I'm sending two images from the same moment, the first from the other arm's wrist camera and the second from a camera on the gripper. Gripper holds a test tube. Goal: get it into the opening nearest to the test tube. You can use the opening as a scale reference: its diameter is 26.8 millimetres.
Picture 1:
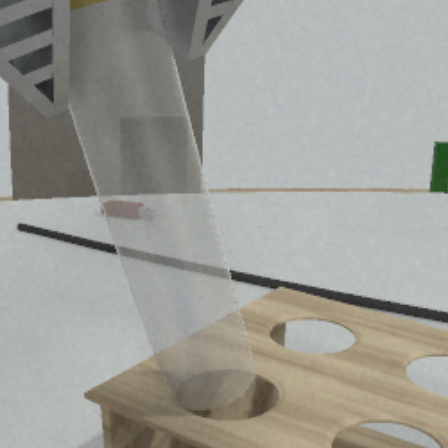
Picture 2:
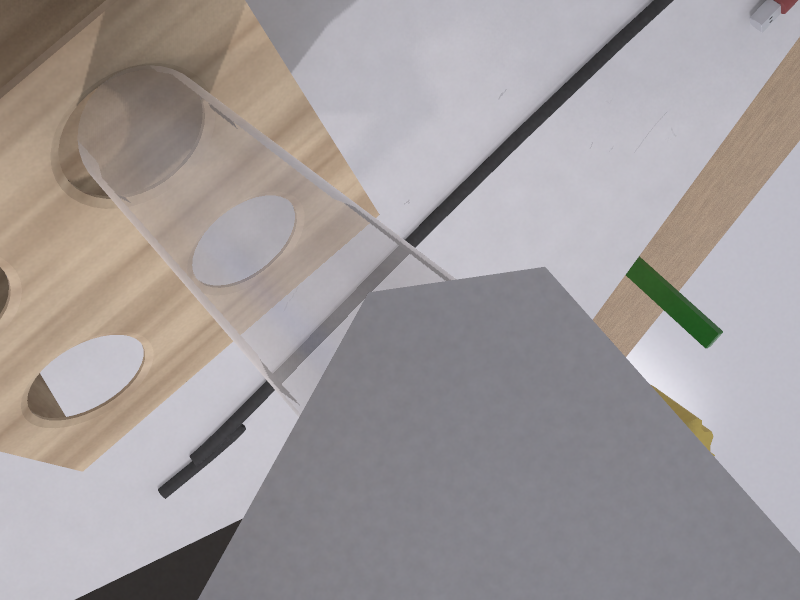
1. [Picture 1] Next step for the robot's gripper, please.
Tilt the test tube's rear end 14° right and 11° away from the camera, pivoting on its tip. Shift the test tube 3.8 mm right and 1.5 mm away from the camera. Then guide it straight in.
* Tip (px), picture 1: (212, 382)
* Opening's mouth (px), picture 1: (227, 390)
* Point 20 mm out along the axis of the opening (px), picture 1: (228, 319)
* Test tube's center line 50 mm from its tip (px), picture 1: (157, 207)
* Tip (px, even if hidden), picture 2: (146, 132)
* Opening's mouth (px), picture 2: (137, 140)
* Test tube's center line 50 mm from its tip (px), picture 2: (295, 271)
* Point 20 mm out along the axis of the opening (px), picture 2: (196, 213)
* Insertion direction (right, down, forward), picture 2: [-0.61, -0.68, 0.41]
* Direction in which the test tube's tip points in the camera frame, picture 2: [-0.58, -0.49, 0.66]
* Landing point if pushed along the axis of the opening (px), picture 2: (137, 120)
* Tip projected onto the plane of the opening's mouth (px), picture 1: (212, 393)
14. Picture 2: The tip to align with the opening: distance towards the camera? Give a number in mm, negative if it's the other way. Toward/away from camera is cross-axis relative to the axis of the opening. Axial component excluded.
-3.6
